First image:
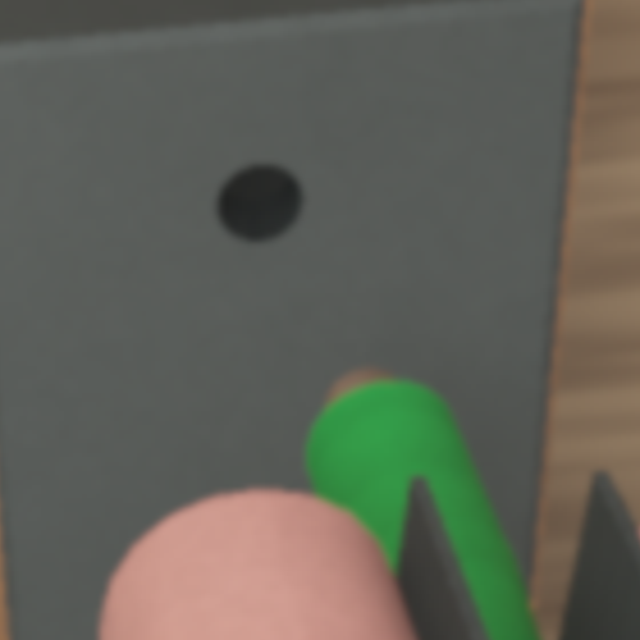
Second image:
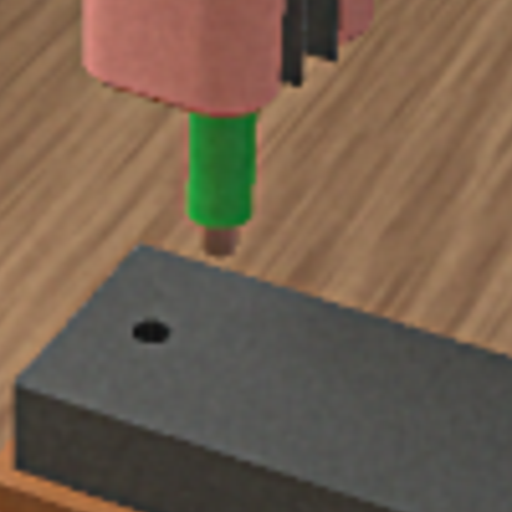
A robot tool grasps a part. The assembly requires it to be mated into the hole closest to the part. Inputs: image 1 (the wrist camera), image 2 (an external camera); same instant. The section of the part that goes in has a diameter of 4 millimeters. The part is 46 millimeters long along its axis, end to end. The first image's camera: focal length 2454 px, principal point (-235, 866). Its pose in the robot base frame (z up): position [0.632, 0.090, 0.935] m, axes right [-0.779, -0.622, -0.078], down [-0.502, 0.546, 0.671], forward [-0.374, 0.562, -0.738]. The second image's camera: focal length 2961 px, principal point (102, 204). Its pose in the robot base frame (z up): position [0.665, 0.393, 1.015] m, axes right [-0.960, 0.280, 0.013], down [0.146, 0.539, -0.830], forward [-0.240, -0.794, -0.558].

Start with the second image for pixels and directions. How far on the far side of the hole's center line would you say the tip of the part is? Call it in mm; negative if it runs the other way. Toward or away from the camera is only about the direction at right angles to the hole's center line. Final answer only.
1.6
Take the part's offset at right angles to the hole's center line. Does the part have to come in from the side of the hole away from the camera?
Yes
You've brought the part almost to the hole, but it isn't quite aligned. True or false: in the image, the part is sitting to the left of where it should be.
False
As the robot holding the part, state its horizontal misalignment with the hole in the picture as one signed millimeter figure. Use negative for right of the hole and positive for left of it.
-7.5 mm
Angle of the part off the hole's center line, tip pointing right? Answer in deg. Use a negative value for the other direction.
0.3
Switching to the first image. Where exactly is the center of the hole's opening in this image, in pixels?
(259, 203)
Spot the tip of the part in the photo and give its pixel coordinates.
(363, 401)
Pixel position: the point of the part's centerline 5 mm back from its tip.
(381, 449)
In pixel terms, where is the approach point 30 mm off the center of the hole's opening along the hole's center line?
(306, 515)
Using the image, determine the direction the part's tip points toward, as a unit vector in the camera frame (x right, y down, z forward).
[0.01, -0.63, 0.77]
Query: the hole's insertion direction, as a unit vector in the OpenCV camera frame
[0.08, -0.67, 0.74]
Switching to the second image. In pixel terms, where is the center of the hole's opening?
(151, 332)
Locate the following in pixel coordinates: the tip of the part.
(219, 249)
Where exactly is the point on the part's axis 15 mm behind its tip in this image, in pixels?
(223, 133)
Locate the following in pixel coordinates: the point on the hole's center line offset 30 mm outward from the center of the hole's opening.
(157, 114)
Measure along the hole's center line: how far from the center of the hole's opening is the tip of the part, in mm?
11.0 mm
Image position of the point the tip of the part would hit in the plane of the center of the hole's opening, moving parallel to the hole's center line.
(215, 326)
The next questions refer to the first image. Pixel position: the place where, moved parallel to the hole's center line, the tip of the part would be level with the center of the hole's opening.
(343, 296)
